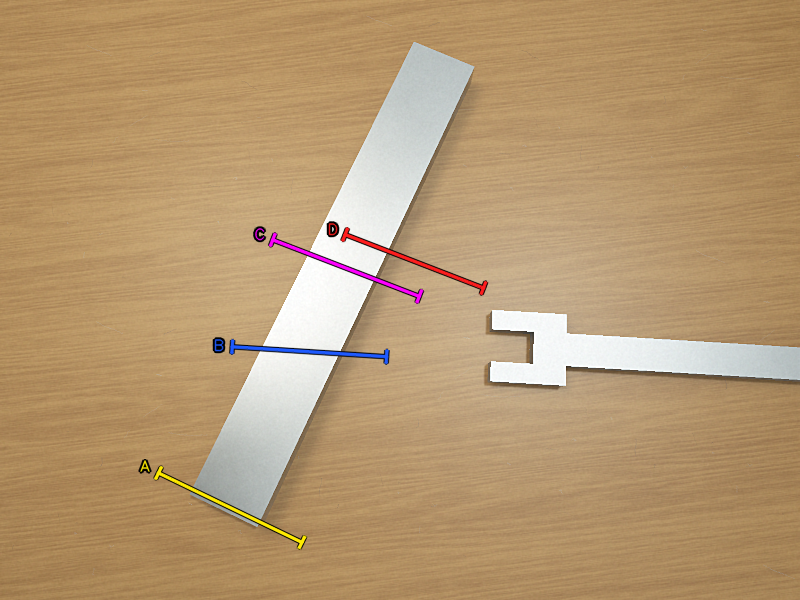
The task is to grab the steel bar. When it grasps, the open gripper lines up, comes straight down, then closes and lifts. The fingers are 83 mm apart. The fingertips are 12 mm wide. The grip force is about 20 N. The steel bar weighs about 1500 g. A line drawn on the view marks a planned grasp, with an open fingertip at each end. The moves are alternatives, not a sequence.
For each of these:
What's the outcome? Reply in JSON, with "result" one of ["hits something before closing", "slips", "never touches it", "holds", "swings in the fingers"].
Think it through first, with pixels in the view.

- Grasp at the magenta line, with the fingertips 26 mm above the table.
Open fingertips: (272, 239) and (419, 296)
Way in: clear.
Between the pads: nothing. They close 7 mm short of it.
Answer: {"result": "never touches it"}

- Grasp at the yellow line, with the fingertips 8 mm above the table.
Open fingertips: (158, 472) and (301, 542)
Way in: clear.
The fingers overlap it by 11 mm from their tips.
Width at the pads: 37 mm
Once gripped, the pads press on it head-on.
Weight: about 1500 g
Center of mass: (342, 270), 136 mm horizontally from the middle of where it's gripped
That's more twist than the pads can resist.
Answer: {"result": "swings in the fingers"}
